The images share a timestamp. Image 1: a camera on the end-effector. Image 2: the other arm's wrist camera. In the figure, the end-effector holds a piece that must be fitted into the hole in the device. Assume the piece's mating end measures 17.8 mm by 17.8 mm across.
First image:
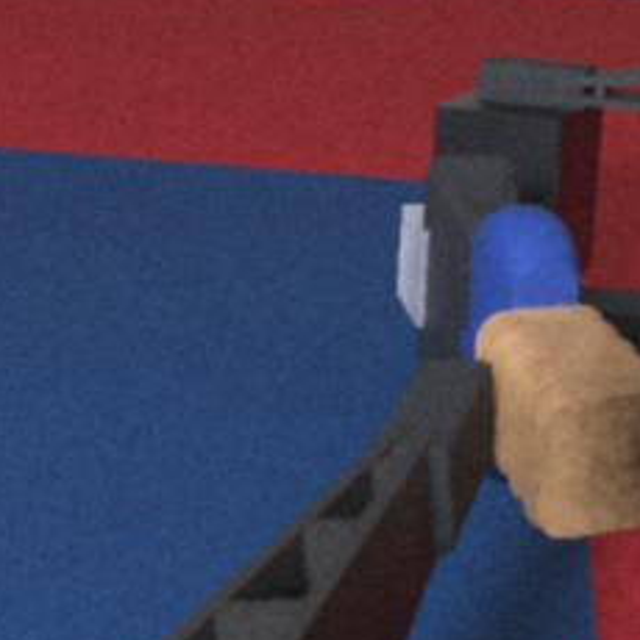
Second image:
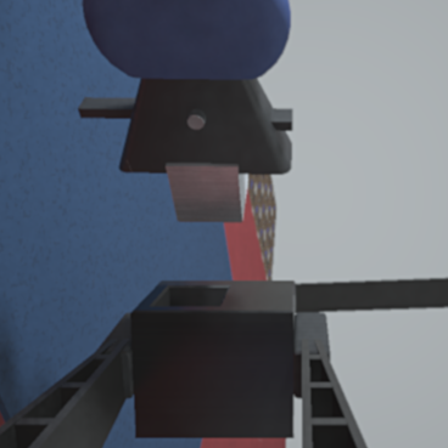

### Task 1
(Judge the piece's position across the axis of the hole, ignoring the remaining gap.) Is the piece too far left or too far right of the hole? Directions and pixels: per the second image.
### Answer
right

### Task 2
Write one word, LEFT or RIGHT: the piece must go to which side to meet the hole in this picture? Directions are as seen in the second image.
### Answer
LEFT

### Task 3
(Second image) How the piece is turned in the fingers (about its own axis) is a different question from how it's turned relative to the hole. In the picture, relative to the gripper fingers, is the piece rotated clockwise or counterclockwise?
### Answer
It's rotated clockwise.

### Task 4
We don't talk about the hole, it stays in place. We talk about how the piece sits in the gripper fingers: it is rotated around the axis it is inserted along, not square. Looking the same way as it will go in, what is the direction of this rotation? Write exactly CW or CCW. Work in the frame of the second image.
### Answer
CW

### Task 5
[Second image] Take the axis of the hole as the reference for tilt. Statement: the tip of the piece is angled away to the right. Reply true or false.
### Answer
true

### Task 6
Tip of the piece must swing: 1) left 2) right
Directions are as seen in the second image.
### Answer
1

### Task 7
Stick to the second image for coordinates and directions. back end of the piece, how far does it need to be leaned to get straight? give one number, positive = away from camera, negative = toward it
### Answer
+34°

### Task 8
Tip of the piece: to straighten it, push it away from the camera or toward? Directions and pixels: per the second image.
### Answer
Toward

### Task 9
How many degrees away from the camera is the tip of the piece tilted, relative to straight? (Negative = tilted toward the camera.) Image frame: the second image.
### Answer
34°
